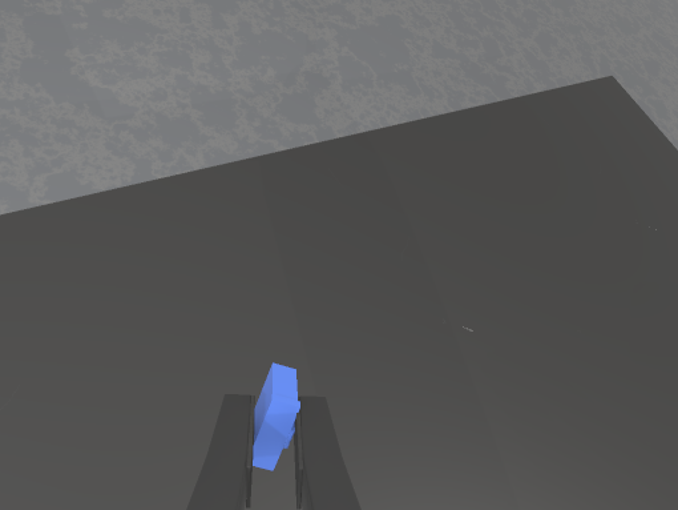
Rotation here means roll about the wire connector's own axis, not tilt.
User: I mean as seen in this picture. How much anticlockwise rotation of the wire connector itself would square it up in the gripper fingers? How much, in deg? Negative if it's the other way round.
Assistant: +17

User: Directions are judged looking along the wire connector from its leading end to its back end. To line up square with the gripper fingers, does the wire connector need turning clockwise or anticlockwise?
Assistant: Clockwise

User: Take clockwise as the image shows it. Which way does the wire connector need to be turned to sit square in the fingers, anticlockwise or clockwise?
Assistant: Anticlockwise

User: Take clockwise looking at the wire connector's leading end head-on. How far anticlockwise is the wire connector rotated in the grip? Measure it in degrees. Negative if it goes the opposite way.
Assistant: +17
